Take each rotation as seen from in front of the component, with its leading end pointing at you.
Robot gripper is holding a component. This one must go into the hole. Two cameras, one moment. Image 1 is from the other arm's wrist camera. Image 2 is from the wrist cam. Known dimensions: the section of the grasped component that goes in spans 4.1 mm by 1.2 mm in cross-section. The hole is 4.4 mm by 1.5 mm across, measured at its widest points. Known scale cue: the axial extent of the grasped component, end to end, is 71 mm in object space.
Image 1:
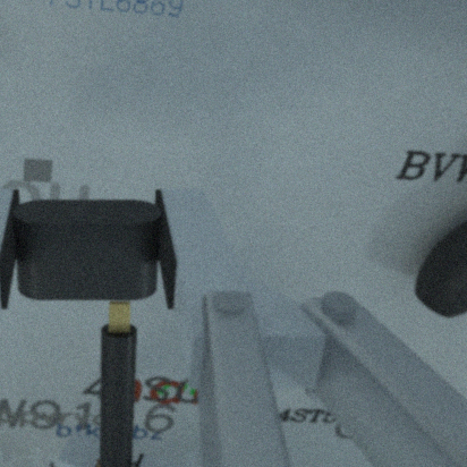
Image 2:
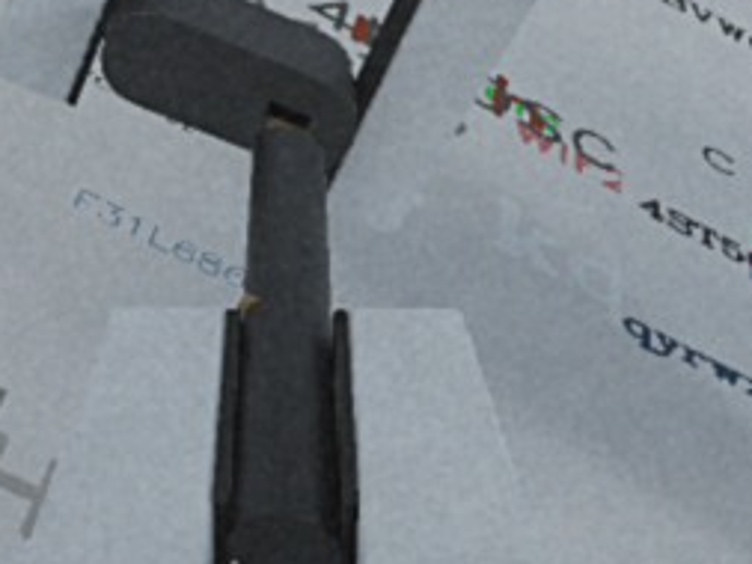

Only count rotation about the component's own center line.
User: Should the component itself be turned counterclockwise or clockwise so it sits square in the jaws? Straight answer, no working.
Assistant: Clockwise
